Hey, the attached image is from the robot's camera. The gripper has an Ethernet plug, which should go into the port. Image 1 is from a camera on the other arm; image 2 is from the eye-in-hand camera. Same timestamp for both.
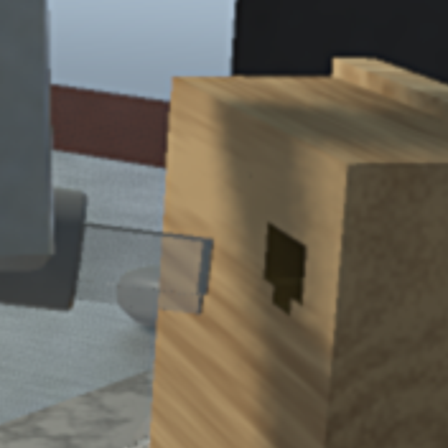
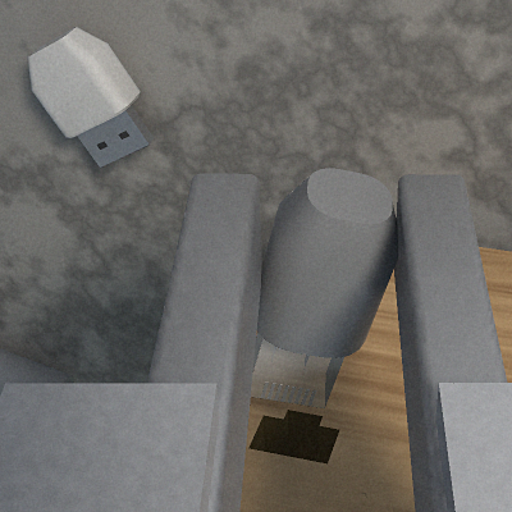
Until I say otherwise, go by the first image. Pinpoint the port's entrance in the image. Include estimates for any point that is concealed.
(284, 262)

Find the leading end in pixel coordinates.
(205, 267)

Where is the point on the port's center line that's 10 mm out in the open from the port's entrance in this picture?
(207, 265)

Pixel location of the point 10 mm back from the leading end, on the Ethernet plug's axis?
(121, 257)

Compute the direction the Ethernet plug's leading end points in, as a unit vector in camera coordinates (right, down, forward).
[0.98, 0.13, 0.13]

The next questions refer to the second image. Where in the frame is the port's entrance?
(294, 439)

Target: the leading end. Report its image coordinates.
(286, 385)

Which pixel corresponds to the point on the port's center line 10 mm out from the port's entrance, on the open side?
(293, 390)

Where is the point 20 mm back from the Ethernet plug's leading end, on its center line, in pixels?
(317, 293)

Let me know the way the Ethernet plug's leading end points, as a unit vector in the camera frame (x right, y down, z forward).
[-0.25, 0.71, 0.66]

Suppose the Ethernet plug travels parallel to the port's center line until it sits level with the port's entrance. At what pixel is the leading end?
(287, 437)

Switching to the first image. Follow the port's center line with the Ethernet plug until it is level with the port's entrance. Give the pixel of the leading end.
(288, 265)

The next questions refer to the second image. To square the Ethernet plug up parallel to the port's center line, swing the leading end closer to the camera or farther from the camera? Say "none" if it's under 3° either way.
Closer

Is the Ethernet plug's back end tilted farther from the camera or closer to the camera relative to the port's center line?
Closer

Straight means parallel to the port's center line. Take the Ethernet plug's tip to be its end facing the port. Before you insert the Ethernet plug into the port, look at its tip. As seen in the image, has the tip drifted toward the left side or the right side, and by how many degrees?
The left side, 13.0 degrees

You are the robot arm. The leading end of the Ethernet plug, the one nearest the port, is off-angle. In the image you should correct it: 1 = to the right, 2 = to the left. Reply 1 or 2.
1

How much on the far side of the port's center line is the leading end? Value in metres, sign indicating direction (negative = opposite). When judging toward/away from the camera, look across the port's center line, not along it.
0.0003

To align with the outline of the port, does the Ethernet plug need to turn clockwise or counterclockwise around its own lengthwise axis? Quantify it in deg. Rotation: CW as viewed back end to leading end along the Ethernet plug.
14.9° clockwise

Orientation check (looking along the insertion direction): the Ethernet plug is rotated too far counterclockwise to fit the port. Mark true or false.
True

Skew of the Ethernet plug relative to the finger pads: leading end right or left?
Left
